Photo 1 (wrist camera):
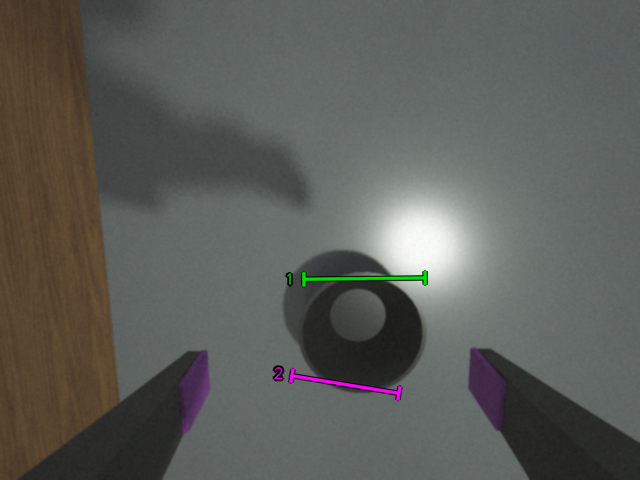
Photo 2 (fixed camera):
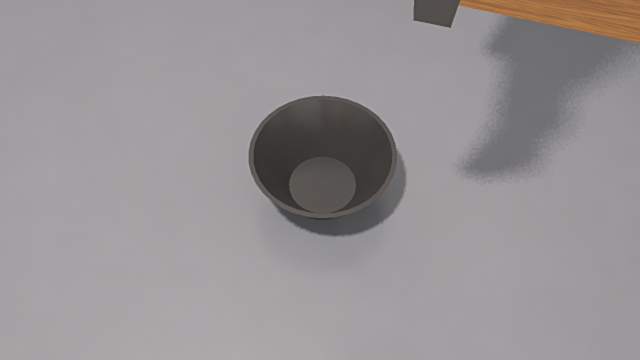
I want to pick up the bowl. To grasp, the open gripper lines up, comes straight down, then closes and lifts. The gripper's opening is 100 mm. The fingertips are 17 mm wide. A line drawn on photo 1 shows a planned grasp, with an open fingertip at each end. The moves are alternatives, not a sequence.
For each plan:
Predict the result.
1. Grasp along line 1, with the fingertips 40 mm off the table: It slips out as the fingers close.
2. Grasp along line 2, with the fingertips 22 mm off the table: A finger catches its edge, and pushes it aside.
